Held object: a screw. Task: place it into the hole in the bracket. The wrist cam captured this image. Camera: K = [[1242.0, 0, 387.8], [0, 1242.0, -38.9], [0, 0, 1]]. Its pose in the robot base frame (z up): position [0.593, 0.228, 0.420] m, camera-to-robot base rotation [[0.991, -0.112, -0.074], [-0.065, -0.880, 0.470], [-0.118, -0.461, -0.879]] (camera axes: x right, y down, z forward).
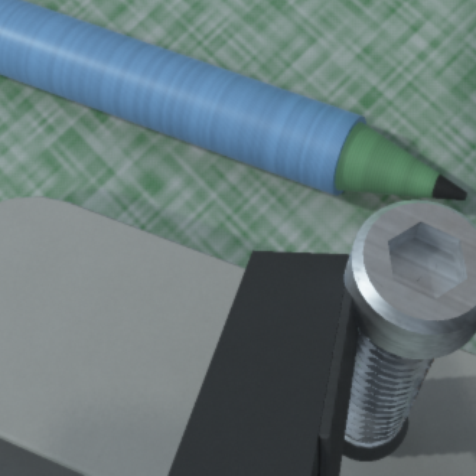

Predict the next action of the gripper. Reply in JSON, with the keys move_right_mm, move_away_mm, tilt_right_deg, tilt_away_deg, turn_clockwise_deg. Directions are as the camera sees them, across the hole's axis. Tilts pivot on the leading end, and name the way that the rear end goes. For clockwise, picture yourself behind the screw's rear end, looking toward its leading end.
{"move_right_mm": 0.0, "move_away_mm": 0.2, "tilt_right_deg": -11, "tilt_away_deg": 1, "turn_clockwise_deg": 0}
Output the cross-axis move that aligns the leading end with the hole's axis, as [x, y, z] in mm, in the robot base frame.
[0.0, 0.2, -0.1]
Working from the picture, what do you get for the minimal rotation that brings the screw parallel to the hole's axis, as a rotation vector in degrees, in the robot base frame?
[-1, -10, 3]
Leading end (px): [365, 409]
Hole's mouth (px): [366, 419]
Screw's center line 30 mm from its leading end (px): [413, 292]
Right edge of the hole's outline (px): [408, 417]
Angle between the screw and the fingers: 54°
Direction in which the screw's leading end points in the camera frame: [-0.18, 0.67, 0.71]
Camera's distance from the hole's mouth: 16.7 cm
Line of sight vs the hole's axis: 24°
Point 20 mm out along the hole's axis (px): [363, 344]
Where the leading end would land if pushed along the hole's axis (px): [366, 421]
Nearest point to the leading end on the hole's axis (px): [366, 407]
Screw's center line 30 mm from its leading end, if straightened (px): [360, 287]
